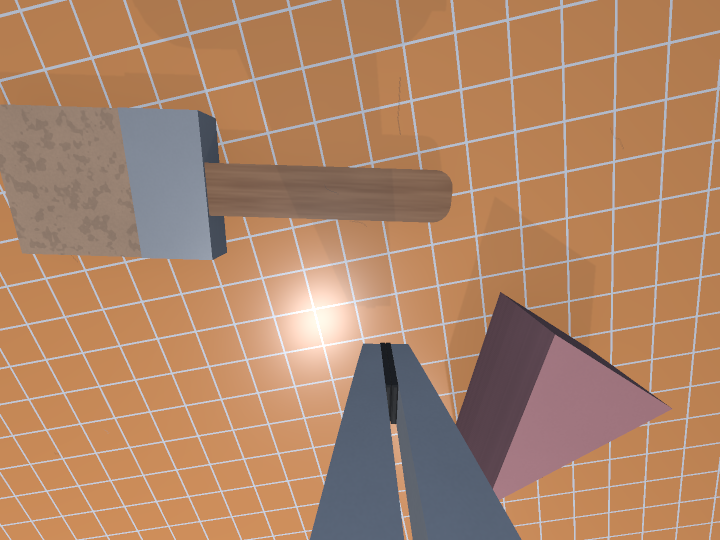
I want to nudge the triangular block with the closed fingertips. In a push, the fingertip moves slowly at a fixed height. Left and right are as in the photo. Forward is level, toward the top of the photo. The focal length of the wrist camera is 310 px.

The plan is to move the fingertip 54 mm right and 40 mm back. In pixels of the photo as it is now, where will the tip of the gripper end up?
(513, 444)

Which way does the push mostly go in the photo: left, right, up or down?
right

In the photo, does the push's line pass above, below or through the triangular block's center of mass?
Below it

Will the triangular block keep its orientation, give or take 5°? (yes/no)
no
